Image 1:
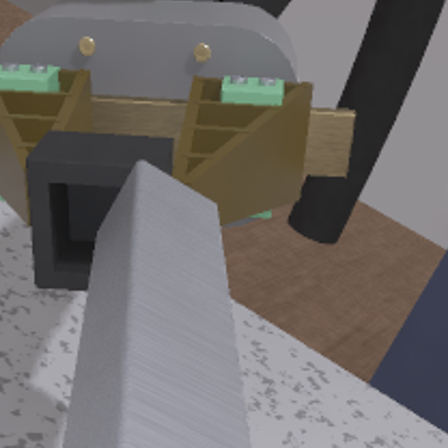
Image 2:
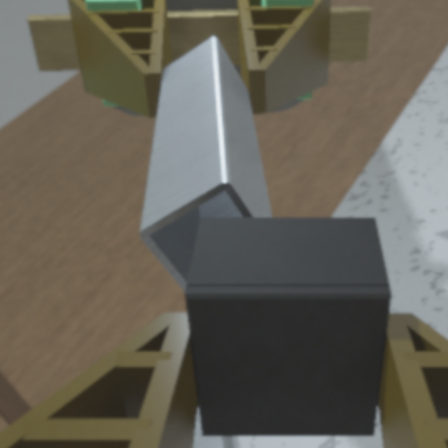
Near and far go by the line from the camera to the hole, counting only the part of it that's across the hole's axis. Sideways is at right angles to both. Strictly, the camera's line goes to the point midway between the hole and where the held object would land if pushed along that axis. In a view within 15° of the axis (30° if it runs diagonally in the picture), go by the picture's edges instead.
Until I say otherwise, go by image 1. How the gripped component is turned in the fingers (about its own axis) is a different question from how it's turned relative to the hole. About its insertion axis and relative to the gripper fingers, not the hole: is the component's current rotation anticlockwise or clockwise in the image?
clockwise
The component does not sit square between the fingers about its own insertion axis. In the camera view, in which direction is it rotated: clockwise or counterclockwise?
Clockwise
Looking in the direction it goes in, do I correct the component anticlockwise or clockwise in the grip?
anticlockwise
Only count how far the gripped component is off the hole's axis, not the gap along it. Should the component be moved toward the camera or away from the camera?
away from the camera
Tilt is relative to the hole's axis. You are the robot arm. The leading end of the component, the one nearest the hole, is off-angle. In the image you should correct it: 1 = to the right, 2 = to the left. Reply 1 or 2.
1
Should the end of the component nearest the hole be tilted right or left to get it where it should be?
right
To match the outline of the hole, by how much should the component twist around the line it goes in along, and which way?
Anticlockwise, 29°.
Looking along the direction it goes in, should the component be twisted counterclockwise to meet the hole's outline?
Yes.
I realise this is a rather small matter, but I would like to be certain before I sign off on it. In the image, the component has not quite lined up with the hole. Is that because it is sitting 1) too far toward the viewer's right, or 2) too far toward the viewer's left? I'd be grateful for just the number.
1
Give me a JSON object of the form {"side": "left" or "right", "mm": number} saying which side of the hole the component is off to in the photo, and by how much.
{"side": "right", "mm": 12}
